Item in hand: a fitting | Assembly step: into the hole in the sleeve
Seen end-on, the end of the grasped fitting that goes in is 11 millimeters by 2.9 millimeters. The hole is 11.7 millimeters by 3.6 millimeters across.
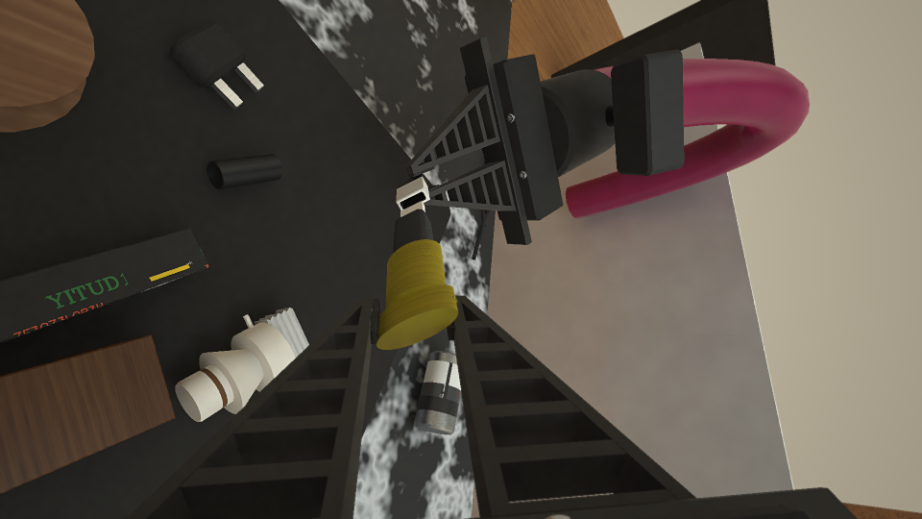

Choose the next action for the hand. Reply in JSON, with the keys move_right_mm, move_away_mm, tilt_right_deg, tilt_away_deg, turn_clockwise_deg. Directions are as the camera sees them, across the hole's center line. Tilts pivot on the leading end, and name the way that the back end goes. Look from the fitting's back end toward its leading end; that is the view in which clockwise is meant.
{"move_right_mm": 0.3, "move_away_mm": 0.0, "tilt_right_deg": 0, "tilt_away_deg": 0, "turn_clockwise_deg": 0}

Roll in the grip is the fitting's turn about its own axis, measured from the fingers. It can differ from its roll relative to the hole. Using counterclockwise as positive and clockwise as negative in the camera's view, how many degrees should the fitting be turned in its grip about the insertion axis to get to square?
-27°

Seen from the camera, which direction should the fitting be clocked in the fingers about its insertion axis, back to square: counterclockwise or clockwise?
clockwise
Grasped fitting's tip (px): [412, 208]
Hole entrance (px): [412, 200]
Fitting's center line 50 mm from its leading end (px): [414, 259]
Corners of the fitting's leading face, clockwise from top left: [400, 211], [421, 200], [424, 206], [403, 216]
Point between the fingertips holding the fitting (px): [412, 303]
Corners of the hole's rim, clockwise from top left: [400, 203], [422, 192], [425, 198], [403, 209]
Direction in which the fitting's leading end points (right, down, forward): [-0.10, -0.46, 0.88]
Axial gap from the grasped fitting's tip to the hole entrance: 11 mm
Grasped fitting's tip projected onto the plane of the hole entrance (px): [412, 200]
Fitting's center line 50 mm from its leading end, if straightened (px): [414, 259]
